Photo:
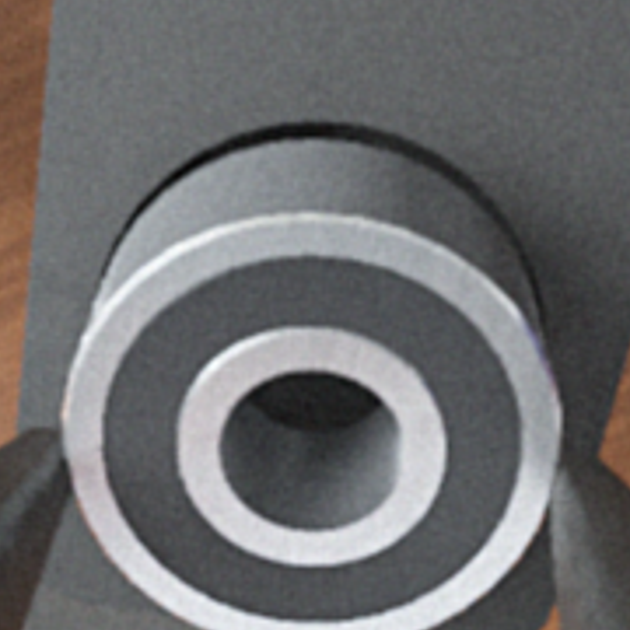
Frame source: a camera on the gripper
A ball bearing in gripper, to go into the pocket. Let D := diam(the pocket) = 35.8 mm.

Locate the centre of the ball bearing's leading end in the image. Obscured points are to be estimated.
[316, 358]
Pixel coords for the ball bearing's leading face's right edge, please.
[537, 371]
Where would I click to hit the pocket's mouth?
[318, 349]
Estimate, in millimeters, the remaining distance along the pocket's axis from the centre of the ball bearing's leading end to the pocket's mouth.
1.6 mm
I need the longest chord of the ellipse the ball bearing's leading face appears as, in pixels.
443
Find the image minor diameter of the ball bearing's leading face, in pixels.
402
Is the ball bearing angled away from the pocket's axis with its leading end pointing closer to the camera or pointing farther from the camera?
Closer
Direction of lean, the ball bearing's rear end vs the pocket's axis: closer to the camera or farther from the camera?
Farther
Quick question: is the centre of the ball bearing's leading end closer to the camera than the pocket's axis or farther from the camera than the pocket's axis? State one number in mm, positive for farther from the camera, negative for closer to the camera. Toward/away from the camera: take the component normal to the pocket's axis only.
0.2
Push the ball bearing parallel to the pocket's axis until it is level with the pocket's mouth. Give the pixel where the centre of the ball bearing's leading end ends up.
[317, 351]
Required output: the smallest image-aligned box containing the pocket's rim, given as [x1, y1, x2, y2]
[93, 121, 543, 547]
